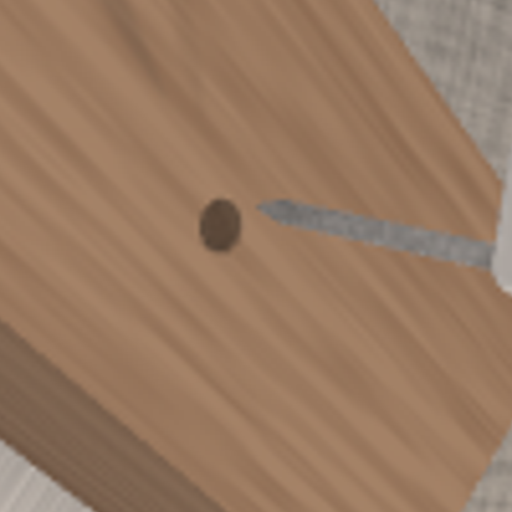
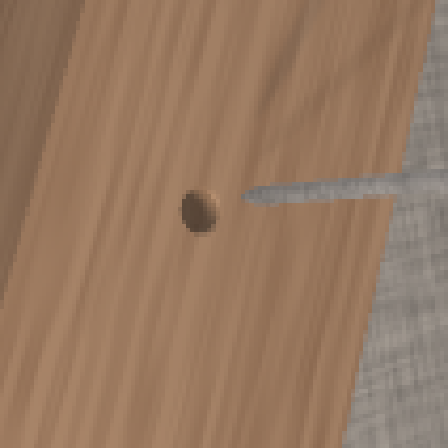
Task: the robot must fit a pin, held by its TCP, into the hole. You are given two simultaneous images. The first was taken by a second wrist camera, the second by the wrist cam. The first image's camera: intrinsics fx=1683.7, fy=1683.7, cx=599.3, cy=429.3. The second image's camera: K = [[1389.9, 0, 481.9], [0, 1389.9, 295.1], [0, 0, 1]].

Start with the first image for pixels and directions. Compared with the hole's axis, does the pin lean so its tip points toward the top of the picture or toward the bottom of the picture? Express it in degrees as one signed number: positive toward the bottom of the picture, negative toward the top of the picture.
0
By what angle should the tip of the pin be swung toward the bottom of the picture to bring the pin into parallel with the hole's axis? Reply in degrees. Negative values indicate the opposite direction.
0
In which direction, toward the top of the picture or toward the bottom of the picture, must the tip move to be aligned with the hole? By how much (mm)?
2.2 mm down
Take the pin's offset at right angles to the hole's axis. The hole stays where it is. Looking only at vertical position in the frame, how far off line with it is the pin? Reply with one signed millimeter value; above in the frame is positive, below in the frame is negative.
+2.2 mm
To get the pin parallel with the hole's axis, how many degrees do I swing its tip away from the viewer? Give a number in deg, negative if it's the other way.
+1
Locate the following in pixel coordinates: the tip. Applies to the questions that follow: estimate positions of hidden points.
[256, 206]
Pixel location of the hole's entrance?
[222, 225]
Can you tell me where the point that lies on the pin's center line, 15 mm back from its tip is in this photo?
[387, 234]
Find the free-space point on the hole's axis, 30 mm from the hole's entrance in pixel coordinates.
[484, 283]
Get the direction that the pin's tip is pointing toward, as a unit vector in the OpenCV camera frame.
[-0.80, -0.22, 0.56]
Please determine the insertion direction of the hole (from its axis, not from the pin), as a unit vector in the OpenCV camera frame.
[-0.79, -0.22, 0.58]
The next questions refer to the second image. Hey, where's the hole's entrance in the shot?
[200, 211]
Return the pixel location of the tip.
[241, 197]
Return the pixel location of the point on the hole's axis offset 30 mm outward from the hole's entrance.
[387, 189]
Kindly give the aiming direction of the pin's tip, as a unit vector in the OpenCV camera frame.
[-0.71, 0.00, 0.70]
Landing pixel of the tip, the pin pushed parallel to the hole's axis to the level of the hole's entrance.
[216, 200]
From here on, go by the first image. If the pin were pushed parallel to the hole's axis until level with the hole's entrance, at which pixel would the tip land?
[220, 198]
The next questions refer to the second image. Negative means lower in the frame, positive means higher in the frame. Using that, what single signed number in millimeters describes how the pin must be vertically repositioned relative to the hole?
-0.9 mm
